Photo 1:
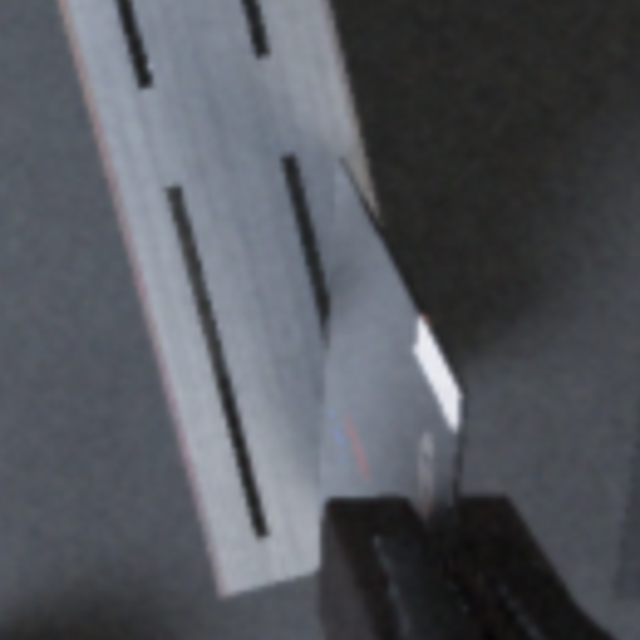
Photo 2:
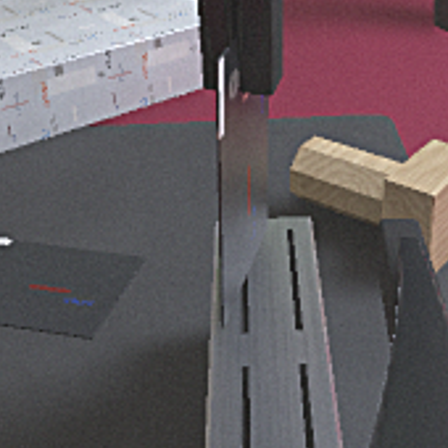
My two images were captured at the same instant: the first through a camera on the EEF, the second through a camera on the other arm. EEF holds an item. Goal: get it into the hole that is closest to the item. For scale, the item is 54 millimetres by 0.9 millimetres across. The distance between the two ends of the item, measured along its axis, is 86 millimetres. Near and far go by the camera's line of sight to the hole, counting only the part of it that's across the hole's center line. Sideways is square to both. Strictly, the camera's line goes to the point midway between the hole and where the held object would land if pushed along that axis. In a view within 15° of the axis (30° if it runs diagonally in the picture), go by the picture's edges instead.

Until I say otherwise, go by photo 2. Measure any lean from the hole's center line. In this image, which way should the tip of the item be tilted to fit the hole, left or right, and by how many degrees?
Right, 2 degrees

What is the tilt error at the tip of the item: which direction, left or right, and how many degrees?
Left, 2°

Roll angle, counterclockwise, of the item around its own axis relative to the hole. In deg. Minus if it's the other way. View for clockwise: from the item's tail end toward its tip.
-15

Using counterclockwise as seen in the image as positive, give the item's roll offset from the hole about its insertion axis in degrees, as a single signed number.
-15
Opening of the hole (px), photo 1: (331, 338)
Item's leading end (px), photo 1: (330, 343)
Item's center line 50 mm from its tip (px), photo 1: (385, 494)
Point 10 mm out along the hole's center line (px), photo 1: (343, 364)
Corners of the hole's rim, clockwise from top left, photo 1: (280, 158), (296, 154), (376, 505), (362, 509)
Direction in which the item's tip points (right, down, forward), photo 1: [0.01, -0.33, 0.94]
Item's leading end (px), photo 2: (245, 274)
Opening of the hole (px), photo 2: (244, 278)
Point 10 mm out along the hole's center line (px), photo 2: (243, 252)
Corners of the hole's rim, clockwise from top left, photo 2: (241, 231), (247, 231), (248, 333), (241, 333)
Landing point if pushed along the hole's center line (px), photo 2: (245, 278)
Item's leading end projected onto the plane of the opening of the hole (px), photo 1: (328, 339)
